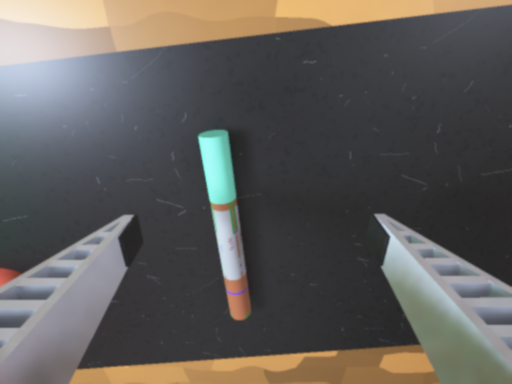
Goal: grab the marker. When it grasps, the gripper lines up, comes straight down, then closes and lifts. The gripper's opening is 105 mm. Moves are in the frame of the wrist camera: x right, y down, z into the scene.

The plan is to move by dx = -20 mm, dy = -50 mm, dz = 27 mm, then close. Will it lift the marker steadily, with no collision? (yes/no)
yes

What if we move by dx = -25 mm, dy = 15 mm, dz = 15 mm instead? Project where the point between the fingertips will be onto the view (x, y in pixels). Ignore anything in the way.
[206, 253]

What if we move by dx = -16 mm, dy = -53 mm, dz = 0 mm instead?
[219, 114]
